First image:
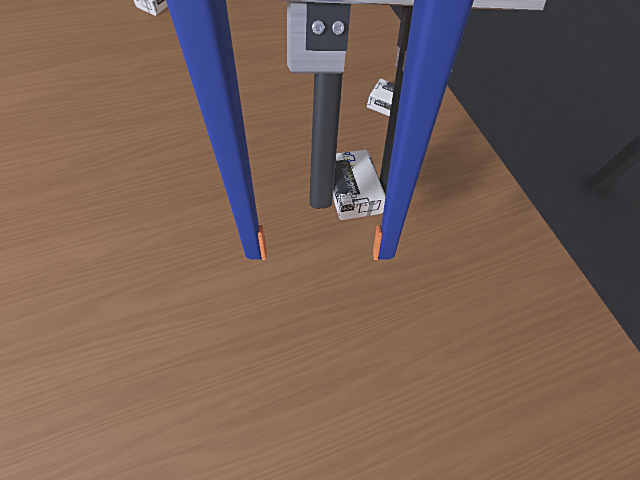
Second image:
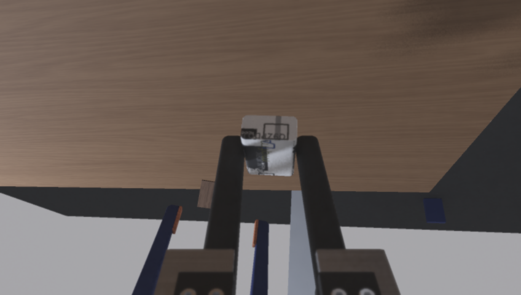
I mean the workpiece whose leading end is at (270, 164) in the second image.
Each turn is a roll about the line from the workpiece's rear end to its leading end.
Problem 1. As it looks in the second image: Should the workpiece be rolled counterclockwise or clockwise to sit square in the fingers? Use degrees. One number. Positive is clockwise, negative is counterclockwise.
-4
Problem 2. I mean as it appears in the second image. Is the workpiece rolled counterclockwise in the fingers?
No
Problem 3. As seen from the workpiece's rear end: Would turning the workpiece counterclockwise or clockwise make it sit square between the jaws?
Counterclockwise
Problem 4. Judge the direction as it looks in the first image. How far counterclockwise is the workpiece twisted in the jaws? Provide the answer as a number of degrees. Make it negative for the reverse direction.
4
